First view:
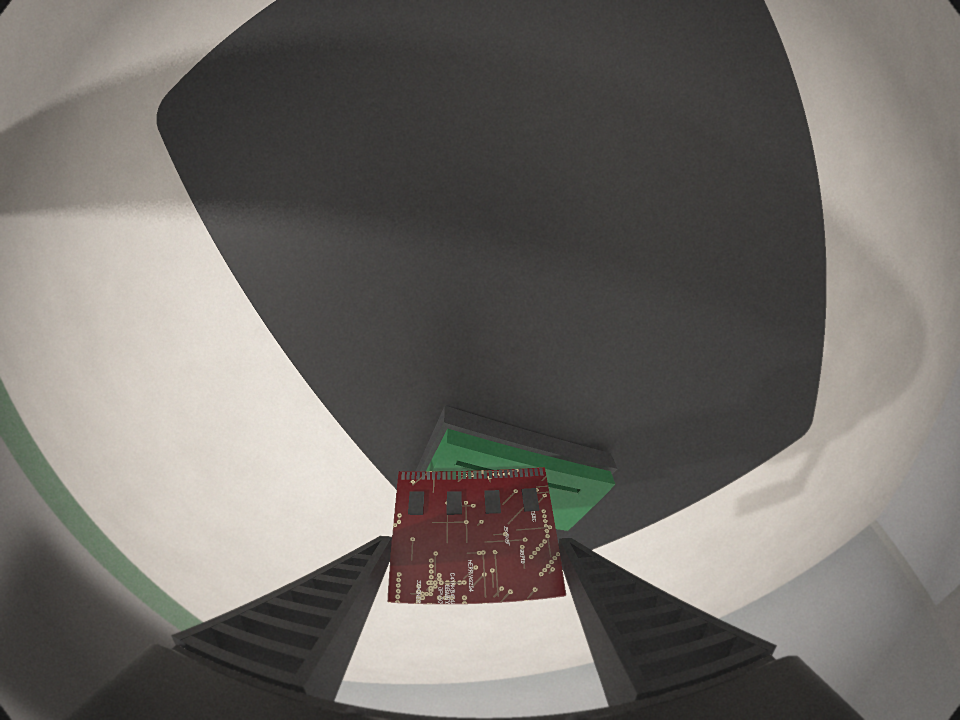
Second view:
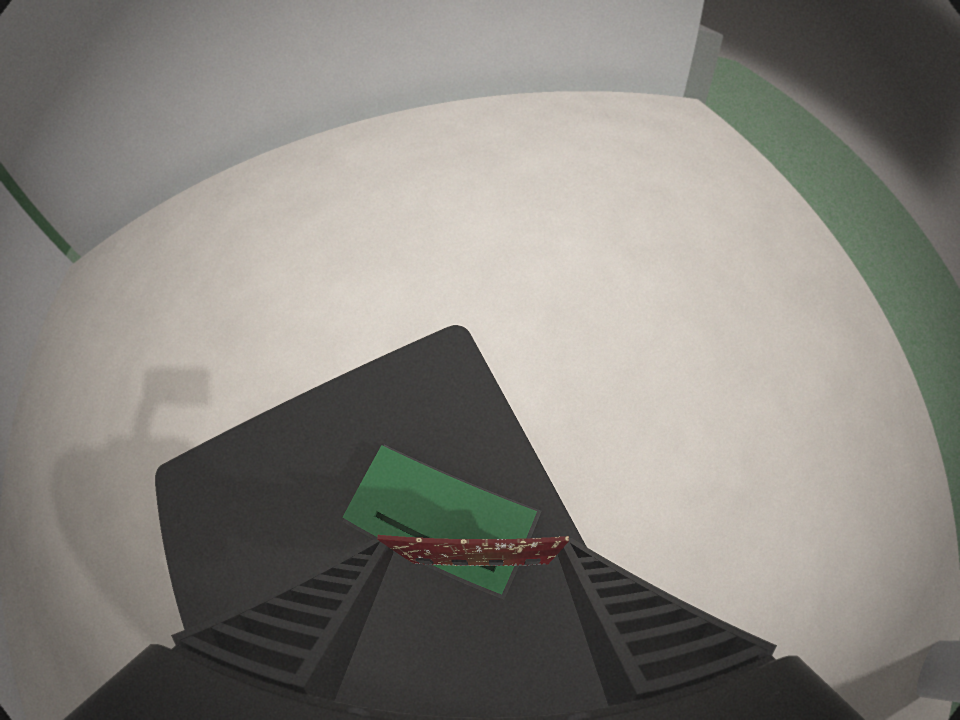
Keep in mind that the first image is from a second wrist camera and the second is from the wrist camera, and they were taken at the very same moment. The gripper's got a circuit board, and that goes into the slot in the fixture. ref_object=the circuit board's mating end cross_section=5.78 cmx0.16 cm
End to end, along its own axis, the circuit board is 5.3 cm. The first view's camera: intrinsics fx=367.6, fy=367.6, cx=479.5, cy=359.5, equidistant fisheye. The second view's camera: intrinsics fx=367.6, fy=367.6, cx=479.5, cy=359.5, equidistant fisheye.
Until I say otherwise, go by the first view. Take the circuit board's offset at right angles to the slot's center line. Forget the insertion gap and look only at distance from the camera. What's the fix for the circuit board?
Move it away from the camera.
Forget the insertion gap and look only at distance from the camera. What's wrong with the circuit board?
Too close to the camera.
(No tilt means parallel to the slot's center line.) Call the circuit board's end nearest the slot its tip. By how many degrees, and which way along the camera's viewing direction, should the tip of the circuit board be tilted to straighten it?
8° away from the camera
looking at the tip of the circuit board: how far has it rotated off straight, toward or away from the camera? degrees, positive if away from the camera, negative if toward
-8°
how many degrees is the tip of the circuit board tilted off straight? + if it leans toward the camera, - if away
+8°
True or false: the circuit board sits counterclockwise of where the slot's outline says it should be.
True.
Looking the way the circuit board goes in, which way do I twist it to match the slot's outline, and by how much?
Clockwise, 23°
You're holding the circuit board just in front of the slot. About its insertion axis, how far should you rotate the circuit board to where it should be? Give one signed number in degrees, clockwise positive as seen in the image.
+23°
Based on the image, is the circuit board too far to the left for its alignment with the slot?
Yes
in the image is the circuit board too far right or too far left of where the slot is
too far left
